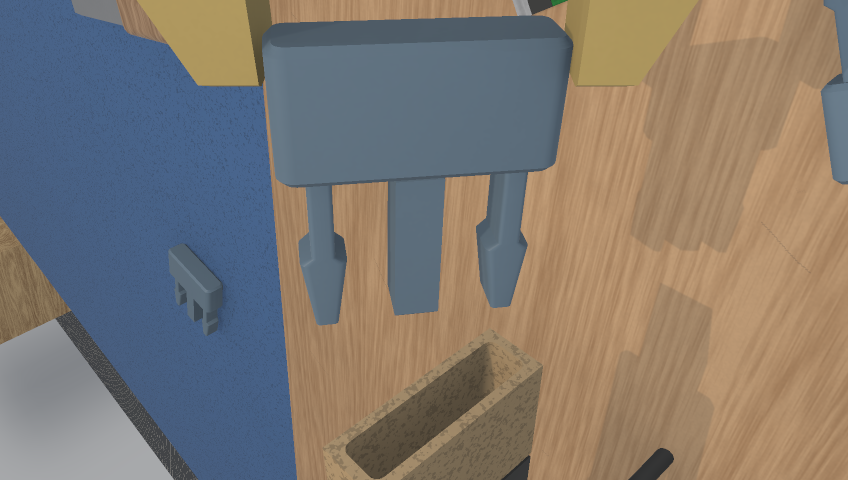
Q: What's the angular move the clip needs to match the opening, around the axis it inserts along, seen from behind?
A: 33 degrees counterclockwise

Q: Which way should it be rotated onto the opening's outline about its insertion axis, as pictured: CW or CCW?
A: CCW

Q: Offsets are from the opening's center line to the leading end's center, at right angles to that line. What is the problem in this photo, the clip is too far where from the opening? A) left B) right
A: A

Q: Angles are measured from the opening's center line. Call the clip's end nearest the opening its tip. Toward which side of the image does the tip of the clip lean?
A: Left

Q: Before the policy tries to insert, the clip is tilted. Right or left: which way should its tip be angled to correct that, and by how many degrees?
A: Right, 2 degrees

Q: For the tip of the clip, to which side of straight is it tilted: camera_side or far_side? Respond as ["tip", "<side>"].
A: ["tip", "camera_side"]

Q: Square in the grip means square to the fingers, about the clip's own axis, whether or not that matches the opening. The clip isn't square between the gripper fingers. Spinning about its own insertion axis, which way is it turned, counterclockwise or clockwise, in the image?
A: counterclockwise

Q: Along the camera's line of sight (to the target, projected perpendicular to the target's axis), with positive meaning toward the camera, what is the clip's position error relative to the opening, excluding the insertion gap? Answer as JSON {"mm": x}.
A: {"mm": -4.7}

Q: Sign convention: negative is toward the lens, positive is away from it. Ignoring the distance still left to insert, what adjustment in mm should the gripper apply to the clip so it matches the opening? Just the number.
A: -4.7

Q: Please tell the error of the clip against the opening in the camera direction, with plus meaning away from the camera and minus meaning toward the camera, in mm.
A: +4.7 mm
